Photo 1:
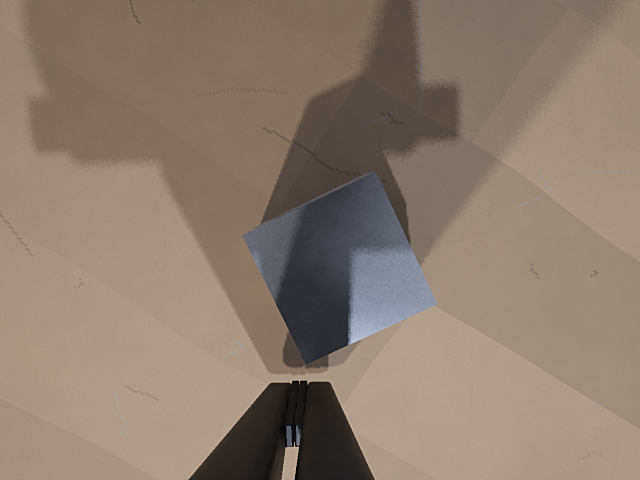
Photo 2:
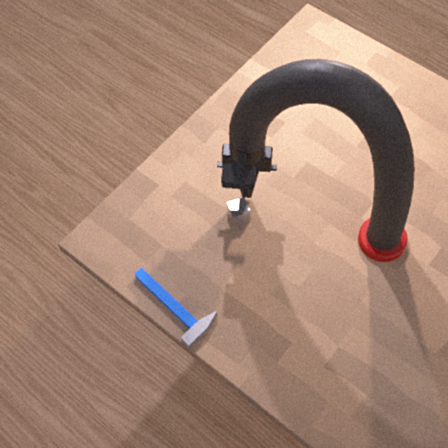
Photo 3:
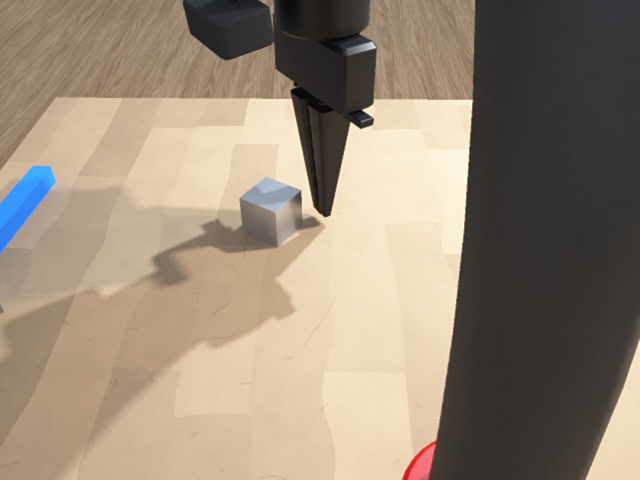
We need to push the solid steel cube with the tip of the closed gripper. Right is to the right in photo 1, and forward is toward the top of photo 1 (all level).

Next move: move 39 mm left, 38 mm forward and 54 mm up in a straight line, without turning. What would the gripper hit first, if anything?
Nothing
